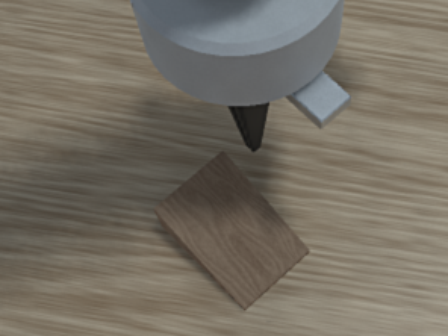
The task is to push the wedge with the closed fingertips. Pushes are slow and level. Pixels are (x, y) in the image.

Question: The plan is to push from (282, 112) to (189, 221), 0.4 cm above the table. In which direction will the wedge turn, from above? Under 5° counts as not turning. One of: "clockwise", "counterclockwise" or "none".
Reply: counterclockwise
